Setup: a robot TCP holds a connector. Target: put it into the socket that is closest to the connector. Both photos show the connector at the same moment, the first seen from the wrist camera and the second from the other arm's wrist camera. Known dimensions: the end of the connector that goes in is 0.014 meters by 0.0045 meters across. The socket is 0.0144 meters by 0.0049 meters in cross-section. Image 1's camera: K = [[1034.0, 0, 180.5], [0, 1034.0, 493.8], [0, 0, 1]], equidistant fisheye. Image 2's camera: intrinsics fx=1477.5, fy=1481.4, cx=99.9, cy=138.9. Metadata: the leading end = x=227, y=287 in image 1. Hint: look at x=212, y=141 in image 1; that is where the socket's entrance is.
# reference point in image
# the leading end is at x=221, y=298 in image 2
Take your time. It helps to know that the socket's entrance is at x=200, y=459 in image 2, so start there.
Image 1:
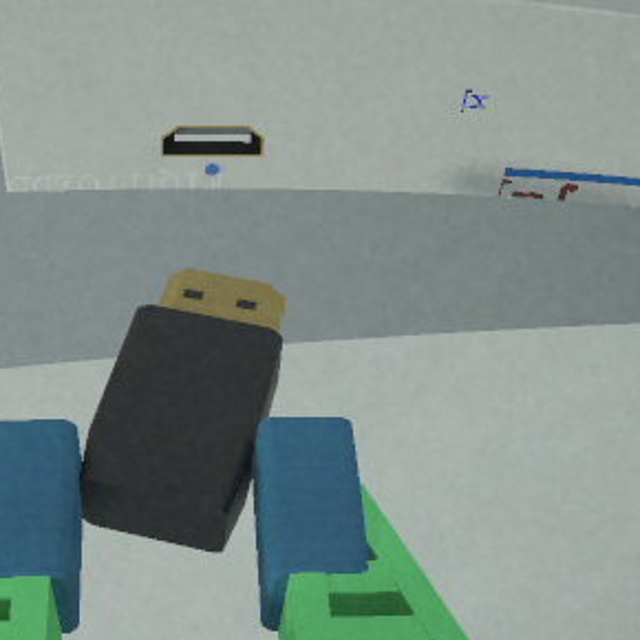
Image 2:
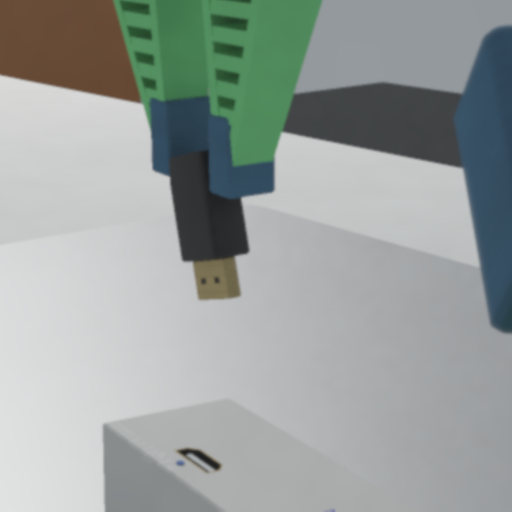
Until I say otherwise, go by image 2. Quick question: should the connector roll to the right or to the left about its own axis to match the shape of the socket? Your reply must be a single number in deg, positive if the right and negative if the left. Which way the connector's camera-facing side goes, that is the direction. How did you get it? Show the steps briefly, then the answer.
Across its leading end, its midline runs from x=213, y=299 to x=230, y=296
Matched to the socket, that would run from x=213, y=299 to x=230, y=296
So it's rolled about 0°
Answer: 0
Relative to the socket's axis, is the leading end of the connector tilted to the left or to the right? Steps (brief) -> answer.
Leading end at x=221, y=298
30 mm back along its center line: x=201, y=165
If it were straight, that would be at x=220, y=166
The difference has a component of 19.9 px to the left
At about 4.51 px/mm, that's 19.9 / 4.51 = 4.4 mm
Its back end leans asin(4.4 / 30) = 8° that way, so its leading end points to the right
Answer: right
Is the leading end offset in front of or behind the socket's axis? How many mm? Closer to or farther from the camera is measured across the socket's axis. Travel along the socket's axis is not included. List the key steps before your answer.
Image 2: leading end at x=221, y=298, socket at x=200, y=459
Image 1: leading end at x=227, y=287, socket at x=212, y=141
Let g be the gap along the axis, d the offset away from image 2's camera, and s the offset to the right in image 2
s ≈ 5.1 mm
In image 2 it looks 35.1 mm out along the axis: 0.92 g + 0.38 d = 35.1
In image 1 it looks 0.7 mm across the axis (right is positive): -0.83 d + 0.56 s = 0.7
Solving: g = 37.1 mm, d = 2.6 mm
Answer: 2.6 mm behind
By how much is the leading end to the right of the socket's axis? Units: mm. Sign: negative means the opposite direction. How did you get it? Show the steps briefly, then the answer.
Leading end at x=221, y=298, socket at x=200, y=459
Gap along the axis ≈ 36.9 mm
Pushed straight in, it lands at x=223, y=455
Its miss has a component of 22.4 px to the right
Scale that way ≈ 4.42 px/mm
Offset = 22.4 / 4.42 = 5.1 mm
Answer: 5.1
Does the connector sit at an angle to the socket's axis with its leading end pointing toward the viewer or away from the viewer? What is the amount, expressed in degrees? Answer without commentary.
13 deg toward
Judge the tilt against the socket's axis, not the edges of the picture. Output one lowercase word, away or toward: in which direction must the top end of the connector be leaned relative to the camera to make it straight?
toward
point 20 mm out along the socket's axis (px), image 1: x=218, y=229
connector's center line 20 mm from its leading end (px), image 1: x=184, y=417
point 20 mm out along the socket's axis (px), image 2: x=199, y=374
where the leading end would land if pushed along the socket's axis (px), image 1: x=215, y=109
